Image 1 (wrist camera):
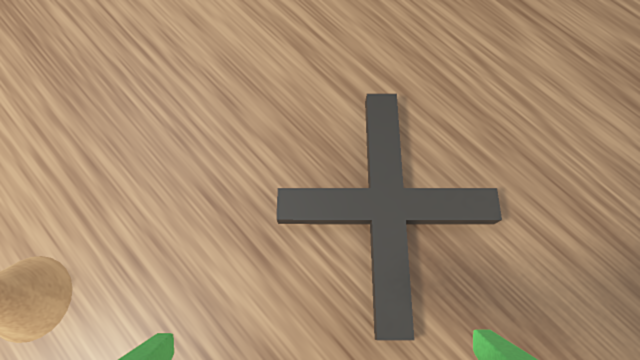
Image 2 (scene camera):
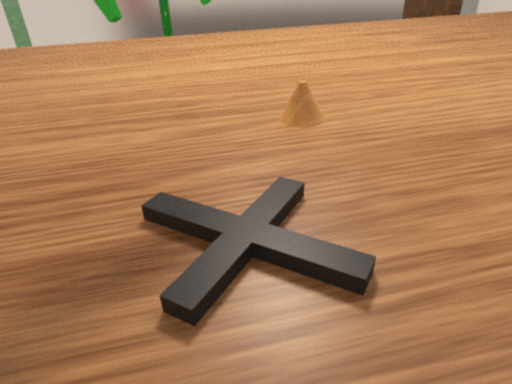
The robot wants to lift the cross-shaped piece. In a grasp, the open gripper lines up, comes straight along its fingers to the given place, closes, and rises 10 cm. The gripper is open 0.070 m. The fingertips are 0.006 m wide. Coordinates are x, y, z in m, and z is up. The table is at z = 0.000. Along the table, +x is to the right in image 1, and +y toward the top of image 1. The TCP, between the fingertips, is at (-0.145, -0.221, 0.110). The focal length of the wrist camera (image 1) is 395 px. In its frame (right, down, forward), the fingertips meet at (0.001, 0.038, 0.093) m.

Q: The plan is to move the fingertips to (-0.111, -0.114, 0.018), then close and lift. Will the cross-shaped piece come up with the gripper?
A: No
